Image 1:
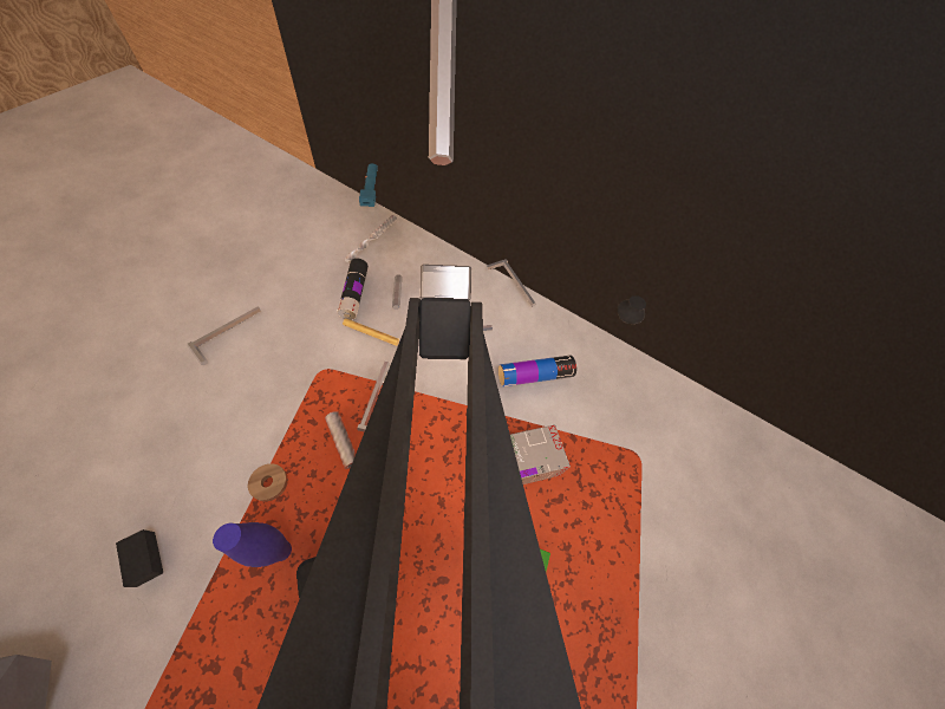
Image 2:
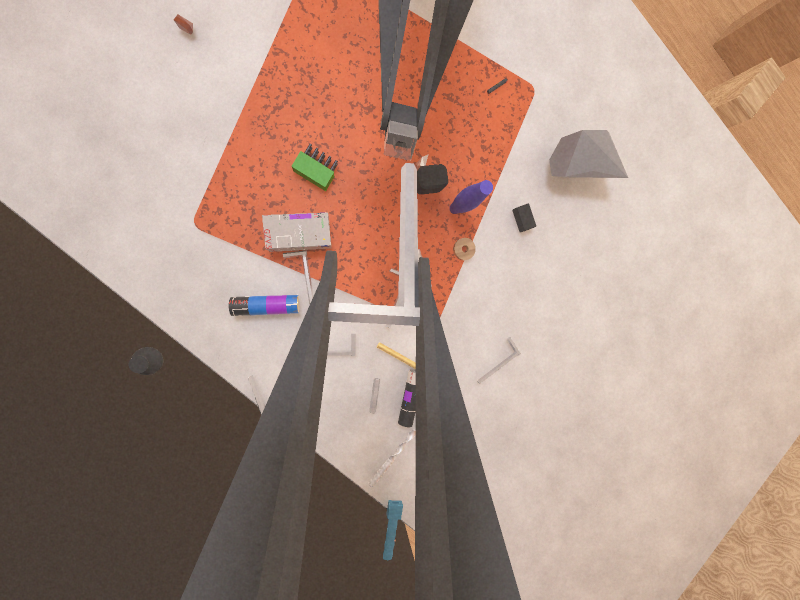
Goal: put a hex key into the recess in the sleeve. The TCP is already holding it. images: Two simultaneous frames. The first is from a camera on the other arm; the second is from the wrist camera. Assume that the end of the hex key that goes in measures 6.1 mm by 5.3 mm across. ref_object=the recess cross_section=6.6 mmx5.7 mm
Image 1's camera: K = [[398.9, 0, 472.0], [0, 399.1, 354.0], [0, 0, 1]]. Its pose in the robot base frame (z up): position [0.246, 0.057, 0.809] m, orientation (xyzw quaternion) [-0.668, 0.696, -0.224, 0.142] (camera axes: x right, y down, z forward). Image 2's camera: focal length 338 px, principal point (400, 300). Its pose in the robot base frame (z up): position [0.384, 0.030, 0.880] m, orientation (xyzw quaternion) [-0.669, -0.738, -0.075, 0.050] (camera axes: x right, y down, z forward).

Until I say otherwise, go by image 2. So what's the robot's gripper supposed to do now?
Turn the hex key 8° clockwise, as seen from its tail end. Shift the hex key 3.9 mm left and 8.2 mm to the far side. Then push it straight in.
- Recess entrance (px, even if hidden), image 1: (445, 269)
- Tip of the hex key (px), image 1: (440, 160)
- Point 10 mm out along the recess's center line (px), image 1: (446, 231)
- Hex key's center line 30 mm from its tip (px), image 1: (443, 34)
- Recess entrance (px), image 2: (400, 147)
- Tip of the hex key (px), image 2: (409, 168)
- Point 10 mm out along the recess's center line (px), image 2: (399, 161)
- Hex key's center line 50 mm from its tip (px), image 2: (408, 273)
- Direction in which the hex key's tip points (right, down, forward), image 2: [0.02, -0.86, 0.51]
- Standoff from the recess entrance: 24.6 mm
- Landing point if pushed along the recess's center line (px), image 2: (409, 130)
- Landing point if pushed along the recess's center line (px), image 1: (438, 262)

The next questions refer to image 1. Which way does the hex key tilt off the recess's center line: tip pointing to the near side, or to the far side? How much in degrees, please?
0°

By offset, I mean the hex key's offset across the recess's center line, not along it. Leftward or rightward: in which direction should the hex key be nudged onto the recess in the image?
Rightward

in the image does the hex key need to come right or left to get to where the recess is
right
